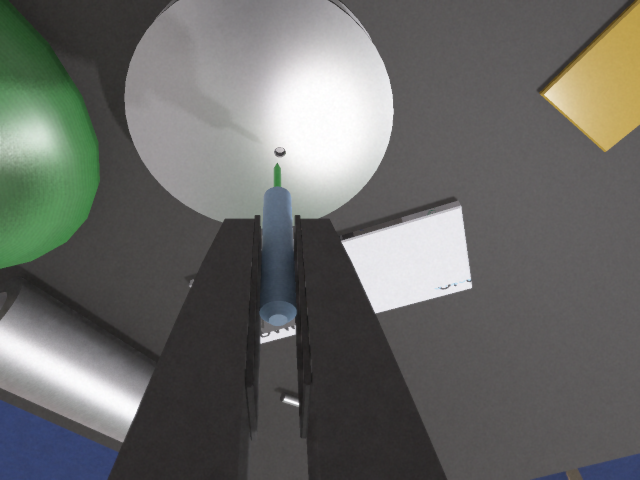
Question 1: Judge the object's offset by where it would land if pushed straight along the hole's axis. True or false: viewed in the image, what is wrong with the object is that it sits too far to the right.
False

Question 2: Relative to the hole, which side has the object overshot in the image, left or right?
Left

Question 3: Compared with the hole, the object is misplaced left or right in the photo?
Left
